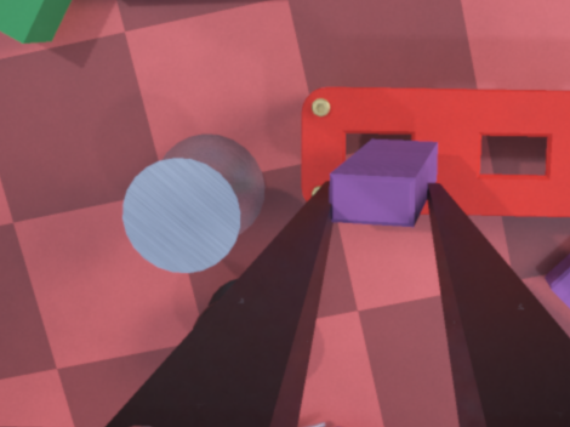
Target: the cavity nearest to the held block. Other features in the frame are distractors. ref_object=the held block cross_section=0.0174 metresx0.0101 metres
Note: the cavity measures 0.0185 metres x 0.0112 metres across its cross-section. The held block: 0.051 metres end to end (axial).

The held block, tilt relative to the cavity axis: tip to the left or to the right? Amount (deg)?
9° right

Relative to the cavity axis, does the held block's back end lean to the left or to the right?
left

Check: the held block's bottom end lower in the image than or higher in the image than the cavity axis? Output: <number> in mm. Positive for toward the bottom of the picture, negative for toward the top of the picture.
-0.8

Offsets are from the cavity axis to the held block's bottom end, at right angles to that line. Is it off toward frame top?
Yes

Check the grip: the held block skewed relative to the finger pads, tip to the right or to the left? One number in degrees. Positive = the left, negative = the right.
-9

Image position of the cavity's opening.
(378, 154)

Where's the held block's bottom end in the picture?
(404, 158)

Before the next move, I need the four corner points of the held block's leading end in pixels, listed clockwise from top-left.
(376, 142), (434, 144), (433, 175), (375, 172)

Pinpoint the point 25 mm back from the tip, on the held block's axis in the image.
(390, 176)

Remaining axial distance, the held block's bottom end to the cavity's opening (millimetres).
Can't tell exactly from nearly end-on: about 3 to 25 mm. A side view would help.

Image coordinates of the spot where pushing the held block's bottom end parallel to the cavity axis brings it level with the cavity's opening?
(403, 151)
